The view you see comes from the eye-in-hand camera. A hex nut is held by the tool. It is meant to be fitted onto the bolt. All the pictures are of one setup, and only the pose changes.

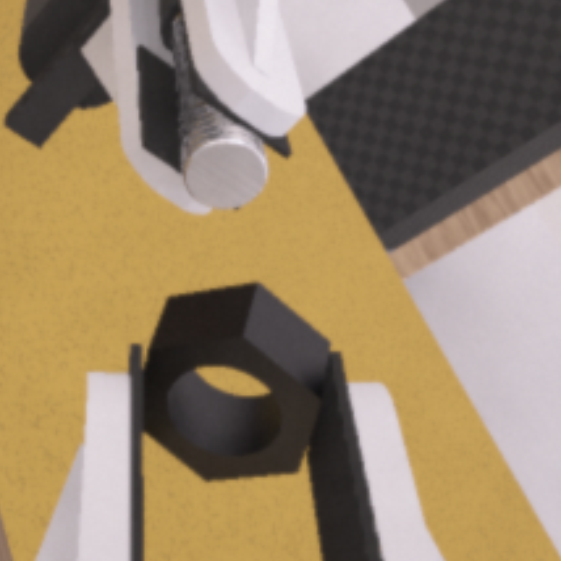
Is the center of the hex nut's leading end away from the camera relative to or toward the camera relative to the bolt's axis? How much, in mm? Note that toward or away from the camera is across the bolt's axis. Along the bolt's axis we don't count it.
5.0 mm away
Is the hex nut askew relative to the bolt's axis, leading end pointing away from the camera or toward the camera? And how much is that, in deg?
4° away
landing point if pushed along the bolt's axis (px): (221, 206)
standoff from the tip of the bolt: 30.3 mm

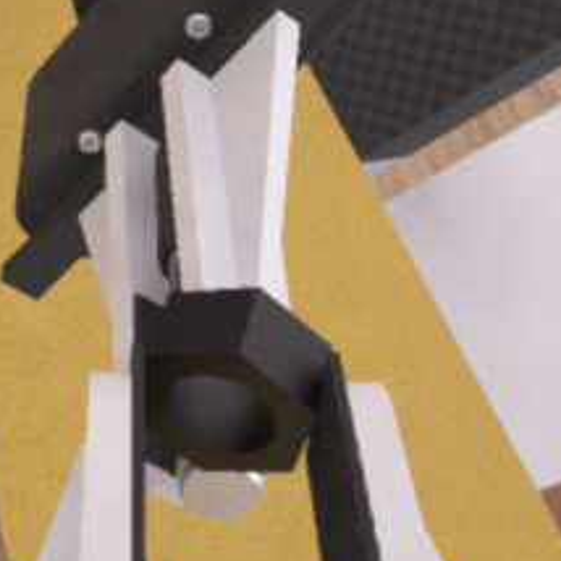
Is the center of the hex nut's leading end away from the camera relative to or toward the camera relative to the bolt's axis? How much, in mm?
32.0 mm toward
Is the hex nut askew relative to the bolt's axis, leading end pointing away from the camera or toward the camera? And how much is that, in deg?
0°
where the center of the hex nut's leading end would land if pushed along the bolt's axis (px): (238, 326)
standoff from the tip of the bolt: 3.3 mm

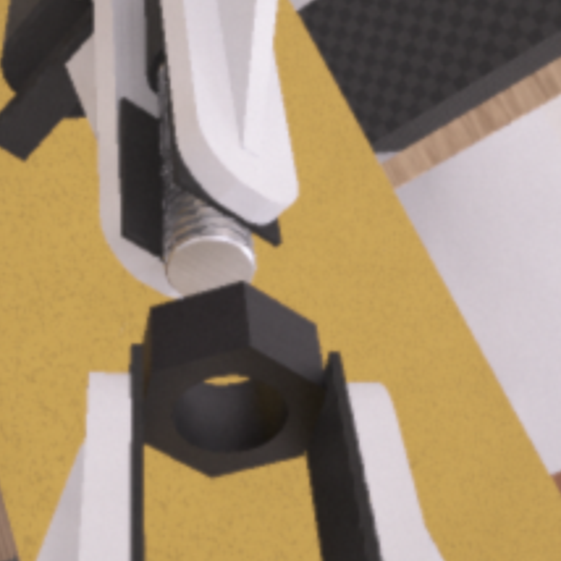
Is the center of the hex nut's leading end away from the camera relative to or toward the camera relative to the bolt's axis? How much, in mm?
1.9 mm toward
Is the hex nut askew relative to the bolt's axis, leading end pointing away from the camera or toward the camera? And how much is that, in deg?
0°
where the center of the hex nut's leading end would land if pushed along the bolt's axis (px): (216, 260)
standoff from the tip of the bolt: 15.0 mm

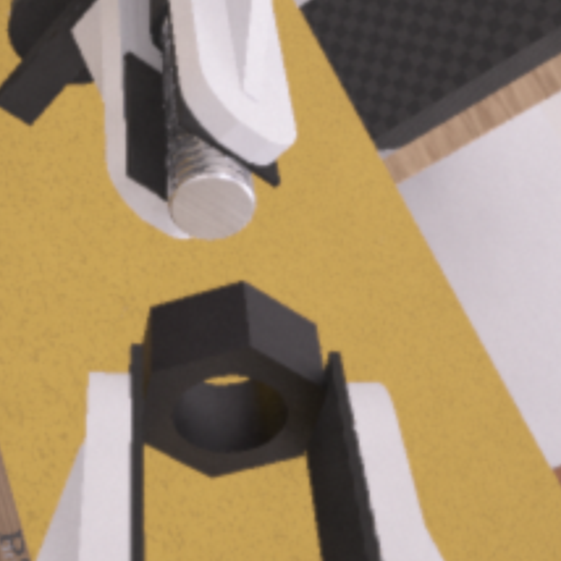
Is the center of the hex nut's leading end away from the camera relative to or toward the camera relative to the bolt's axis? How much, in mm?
0.0 mm
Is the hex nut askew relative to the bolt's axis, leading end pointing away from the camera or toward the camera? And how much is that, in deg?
0°
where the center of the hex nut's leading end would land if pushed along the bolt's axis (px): (212, 208)
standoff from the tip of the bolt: 25.1 mm

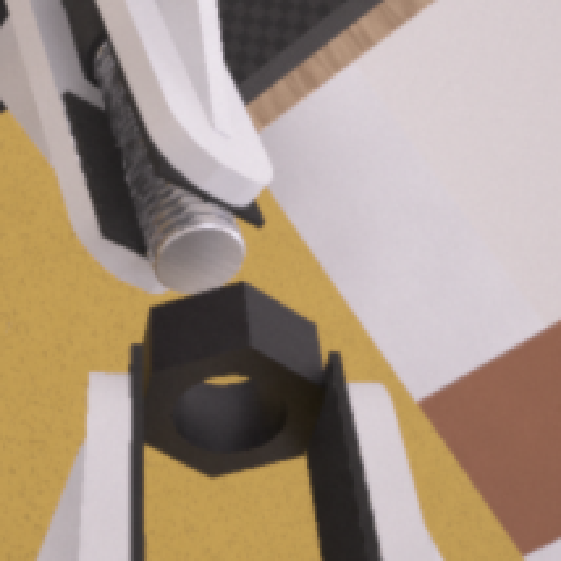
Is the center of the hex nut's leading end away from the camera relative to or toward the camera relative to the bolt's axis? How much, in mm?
2.9 mm away
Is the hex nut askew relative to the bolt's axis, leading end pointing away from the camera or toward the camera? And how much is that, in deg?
4° away
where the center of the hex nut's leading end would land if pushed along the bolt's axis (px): (201, 279)
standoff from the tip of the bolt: 11.5 mm

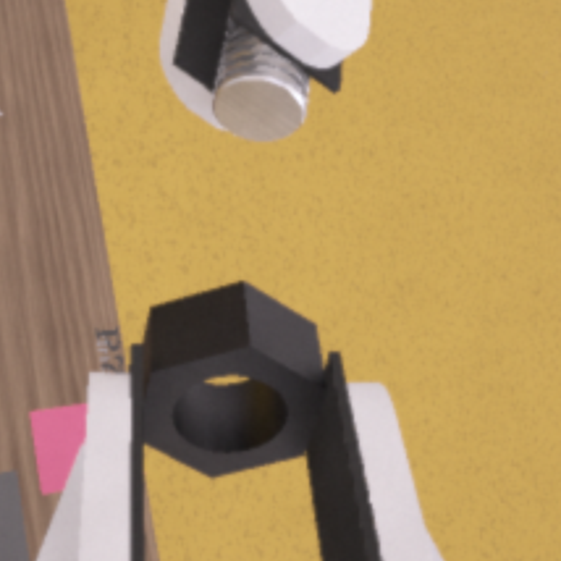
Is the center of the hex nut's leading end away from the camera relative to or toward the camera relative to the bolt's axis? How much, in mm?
12.6 mm away
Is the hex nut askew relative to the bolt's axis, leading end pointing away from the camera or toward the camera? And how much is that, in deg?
12° away
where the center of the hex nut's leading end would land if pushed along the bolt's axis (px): (250, 177)
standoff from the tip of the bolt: 26.3 mm

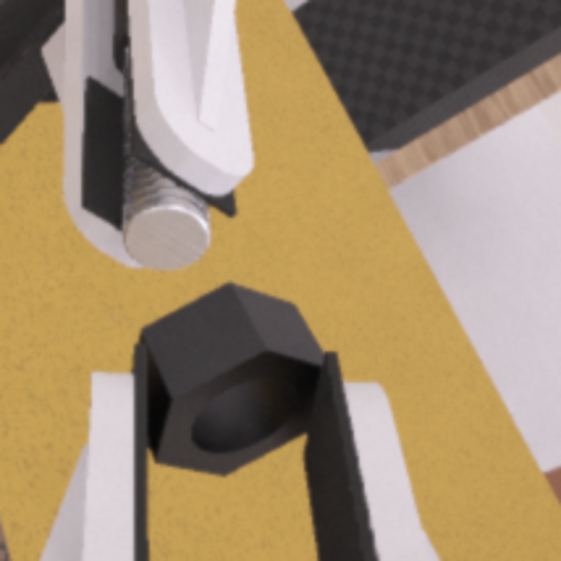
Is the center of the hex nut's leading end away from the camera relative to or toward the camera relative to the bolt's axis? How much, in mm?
2.7 mm toward
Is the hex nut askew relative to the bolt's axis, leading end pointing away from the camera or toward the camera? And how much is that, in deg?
6° toward
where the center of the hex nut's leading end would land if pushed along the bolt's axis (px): (200, 223)
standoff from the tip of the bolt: 21.9 mm

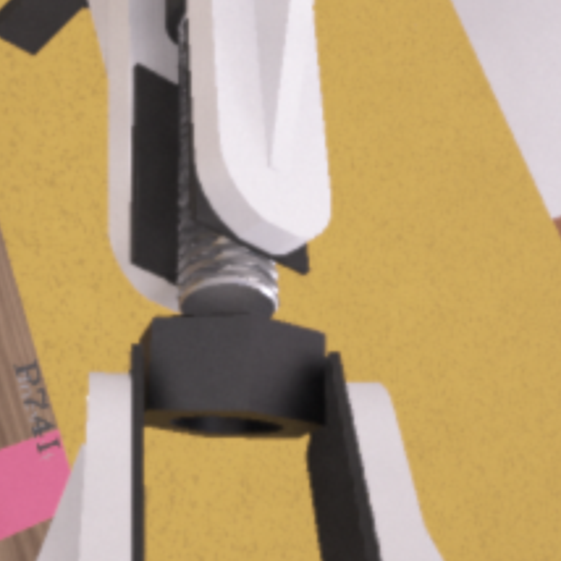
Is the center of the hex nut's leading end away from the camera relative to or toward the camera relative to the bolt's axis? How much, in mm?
0.1 mm toward
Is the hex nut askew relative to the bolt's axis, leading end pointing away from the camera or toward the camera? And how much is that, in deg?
17° toward
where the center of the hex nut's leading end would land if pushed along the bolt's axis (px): (228, 308)
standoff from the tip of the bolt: 3.4 mm
